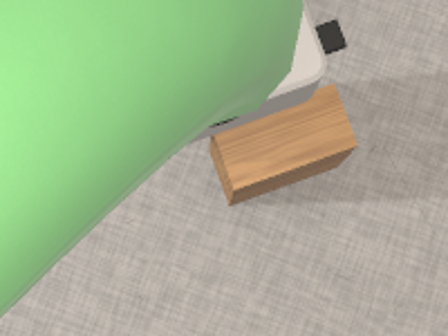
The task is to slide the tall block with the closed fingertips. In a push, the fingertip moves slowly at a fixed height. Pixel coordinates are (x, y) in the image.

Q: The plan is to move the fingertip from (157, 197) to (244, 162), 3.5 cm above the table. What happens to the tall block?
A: It slides along with almost no turn.
